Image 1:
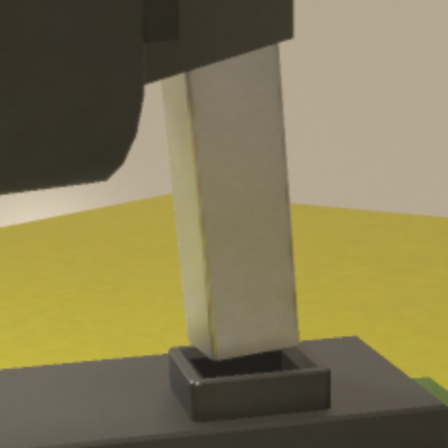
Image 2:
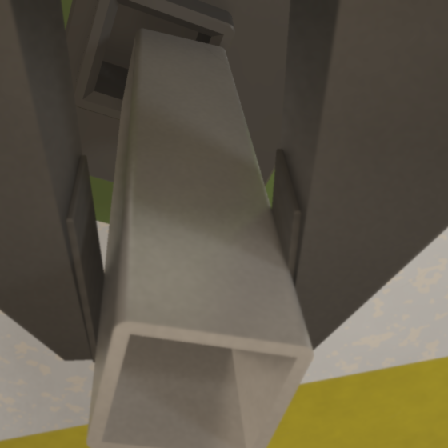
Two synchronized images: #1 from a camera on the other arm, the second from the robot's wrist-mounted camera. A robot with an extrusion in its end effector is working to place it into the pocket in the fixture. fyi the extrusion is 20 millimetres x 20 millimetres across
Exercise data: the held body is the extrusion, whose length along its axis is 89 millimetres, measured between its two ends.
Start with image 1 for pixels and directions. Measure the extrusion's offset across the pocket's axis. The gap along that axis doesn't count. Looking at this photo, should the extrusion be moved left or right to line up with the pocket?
It should be moved right.

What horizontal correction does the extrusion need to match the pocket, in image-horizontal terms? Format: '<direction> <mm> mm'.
right 0.7 mm

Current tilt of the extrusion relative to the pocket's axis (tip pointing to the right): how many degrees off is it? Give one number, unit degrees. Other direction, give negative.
3.3

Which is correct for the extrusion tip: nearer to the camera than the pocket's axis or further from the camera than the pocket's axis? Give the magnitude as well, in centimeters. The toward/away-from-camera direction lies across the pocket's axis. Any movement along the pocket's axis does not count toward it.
0.52 cm further

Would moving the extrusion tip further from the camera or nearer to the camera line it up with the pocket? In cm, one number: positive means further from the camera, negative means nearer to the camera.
-0.52

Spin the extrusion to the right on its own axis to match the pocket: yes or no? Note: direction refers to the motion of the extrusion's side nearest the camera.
No

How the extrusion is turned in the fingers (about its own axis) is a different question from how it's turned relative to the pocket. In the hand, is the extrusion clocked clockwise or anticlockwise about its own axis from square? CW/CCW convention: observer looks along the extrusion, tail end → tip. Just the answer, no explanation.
Clockwise
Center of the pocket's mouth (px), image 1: (246, 357)
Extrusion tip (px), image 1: (242, 342)
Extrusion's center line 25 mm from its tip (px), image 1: (232, 228)
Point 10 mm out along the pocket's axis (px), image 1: (245, 312)
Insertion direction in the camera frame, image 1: [0.05, 0.92, 0.38]
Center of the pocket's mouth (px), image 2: (150, 68)
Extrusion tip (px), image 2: (172, 81)
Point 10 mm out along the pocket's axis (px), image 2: (149, 87)
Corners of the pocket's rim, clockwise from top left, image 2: (118, 6), (212, 40), (179, 122), (93, 94)
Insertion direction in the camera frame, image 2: [-0.03, -0.63, 0.77]
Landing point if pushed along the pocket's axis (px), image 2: (172, 77)
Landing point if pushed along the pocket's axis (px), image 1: (243, 351)

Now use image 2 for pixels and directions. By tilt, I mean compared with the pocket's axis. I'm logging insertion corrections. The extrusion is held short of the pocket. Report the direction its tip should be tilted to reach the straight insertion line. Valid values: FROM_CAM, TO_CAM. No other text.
TO_CAM

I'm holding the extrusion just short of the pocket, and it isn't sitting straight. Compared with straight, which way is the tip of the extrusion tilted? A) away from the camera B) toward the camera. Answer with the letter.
A

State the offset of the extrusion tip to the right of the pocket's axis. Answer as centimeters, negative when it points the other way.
0.48
